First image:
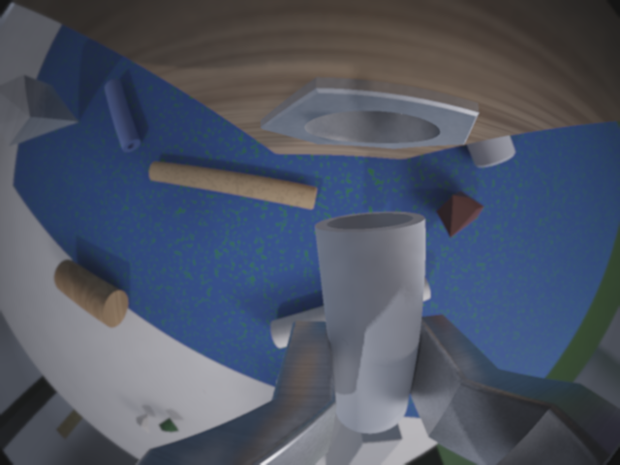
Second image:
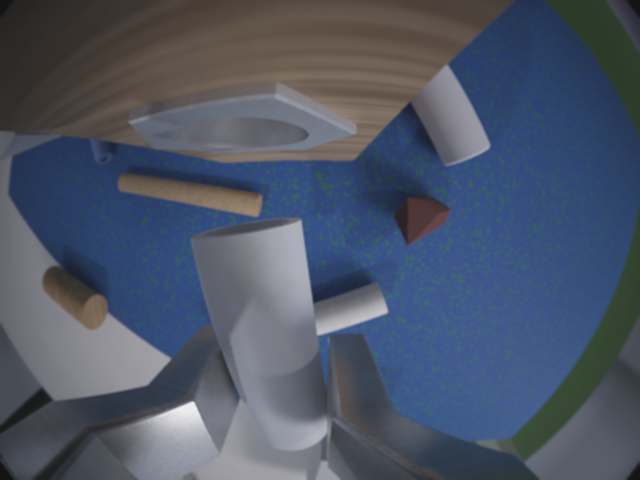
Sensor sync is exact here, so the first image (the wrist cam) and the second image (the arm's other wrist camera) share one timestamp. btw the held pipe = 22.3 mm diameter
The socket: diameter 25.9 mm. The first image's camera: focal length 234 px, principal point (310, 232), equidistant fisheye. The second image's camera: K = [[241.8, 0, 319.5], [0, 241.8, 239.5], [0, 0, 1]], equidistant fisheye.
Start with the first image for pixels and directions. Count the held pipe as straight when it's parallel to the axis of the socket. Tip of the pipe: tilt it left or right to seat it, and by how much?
Right by 8°
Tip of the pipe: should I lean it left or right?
Right.
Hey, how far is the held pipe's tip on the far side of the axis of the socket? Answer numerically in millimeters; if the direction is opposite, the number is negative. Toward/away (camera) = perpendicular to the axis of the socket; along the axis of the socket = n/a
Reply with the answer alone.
2.0
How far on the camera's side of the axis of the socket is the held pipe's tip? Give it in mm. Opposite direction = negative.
-2.0
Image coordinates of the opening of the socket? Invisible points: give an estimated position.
(372, 131)
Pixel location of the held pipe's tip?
(369, 219)
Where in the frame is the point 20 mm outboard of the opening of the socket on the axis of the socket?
(369, 233)
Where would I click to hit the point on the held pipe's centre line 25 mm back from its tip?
(373, 324)
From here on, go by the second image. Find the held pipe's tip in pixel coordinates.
(245, 227)
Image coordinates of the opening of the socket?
(240, 136)
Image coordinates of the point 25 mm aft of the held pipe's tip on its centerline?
(268, 336)
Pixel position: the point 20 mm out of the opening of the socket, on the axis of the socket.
(240, 241)
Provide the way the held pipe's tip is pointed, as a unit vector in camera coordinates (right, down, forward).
[-0.12, -0.97, -0.19]
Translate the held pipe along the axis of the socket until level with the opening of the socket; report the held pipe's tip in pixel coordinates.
(245, 138)
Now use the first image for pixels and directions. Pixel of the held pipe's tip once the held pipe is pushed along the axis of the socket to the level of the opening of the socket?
(372, 133)
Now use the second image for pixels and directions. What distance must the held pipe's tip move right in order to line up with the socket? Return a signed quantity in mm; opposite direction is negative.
-1.0
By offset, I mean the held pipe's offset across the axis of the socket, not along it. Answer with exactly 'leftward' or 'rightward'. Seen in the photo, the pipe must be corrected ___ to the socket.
leftward
